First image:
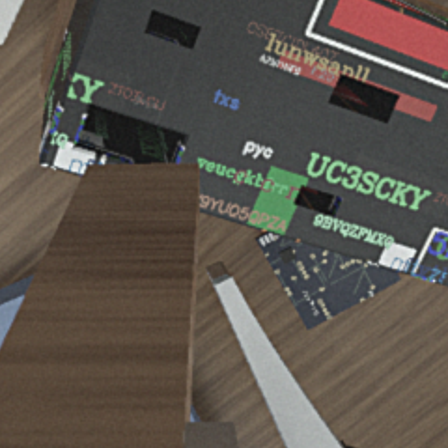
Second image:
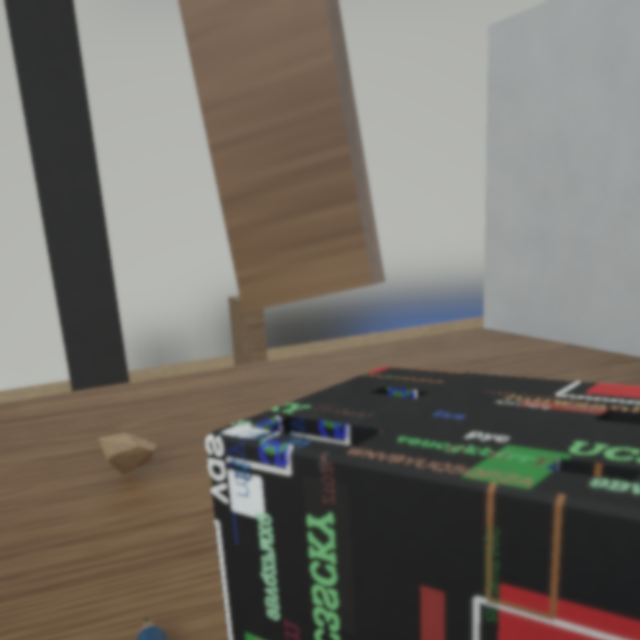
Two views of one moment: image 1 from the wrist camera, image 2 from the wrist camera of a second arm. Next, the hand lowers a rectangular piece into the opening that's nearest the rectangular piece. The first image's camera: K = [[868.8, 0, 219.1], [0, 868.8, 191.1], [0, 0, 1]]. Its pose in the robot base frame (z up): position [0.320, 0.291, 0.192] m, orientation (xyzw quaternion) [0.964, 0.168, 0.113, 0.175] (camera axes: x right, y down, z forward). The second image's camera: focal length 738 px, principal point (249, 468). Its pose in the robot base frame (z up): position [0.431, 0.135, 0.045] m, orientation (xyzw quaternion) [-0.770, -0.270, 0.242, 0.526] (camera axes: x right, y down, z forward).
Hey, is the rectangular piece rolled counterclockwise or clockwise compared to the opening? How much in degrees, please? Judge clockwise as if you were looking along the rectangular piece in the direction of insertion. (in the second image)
Counterclockwise, 21°
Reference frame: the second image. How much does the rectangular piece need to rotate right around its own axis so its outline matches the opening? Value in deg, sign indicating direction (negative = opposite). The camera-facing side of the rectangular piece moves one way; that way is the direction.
-21
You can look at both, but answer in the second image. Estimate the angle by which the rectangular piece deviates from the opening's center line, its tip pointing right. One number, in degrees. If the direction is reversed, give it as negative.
7
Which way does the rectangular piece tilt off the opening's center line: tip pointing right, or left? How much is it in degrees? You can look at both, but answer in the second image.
Right, 7°
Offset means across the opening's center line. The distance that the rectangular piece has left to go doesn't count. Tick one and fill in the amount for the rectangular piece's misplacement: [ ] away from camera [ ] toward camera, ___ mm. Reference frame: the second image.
Toward camera, 2.2 mm
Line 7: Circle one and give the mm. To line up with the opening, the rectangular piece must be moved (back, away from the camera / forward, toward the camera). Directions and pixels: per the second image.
Back, away from the camera, 2.2 mm
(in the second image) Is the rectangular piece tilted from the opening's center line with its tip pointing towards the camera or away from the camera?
Towards
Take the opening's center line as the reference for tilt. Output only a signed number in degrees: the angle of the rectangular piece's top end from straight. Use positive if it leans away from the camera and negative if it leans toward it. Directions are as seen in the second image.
6
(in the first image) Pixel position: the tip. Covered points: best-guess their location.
(144, 187)
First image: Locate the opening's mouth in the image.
(131, 141)
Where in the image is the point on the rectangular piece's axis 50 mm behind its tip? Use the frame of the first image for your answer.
(118, 295)
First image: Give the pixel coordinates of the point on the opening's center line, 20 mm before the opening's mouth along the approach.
(137, 173)
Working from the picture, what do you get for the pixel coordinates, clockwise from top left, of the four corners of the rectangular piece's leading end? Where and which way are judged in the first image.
(87, 164), (199, 163), (199, 211), (90, 211)
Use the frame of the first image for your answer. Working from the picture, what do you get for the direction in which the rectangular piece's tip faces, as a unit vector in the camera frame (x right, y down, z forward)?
[-0.01, -0.32, 0.95]
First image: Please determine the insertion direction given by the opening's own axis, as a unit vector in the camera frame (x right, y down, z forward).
[-0.16, -0.38, 0.91]
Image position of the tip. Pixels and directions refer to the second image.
(314, 297)
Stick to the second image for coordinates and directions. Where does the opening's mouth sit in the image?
(319, 427)
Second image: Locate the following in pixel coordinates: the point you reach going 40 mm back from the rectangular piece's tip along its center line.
(265, 37)
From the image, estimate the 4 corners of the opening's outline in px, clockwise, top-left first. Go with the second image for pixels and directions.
(253, 427), (289, 412), (390, 427), (355, 444)
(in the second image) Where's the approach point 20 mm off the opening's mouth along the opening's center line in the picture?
(312, 314)
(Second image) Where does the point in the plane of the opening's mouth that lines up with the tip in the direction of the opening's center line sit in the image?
(322, 430)
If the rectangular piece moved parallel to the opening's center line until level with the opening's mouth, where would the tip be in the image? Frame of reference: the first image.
(136, 149)
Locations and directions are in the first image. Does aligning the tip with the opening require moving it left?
Yes
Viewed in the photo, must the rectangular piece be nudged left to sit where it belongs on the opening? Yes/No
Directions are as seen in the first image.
Yes
